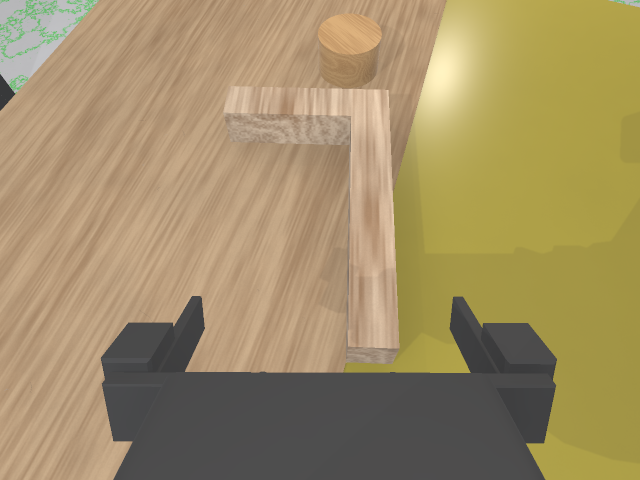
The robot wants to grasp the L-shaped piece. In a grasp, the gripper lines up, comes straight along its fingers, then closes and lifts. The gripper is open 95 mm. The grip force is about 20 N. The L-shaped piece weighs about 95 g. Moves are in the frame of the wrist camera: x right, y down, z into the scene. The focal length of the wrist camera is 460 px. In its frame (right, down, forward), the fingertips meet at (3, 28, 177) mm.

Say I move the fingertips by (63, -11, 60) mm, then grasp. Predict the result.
A finger hits the L-shaped piece on the way in.

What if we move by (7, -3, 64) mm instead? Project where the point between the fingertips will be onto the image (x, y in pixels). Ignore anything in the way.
(338, 287)
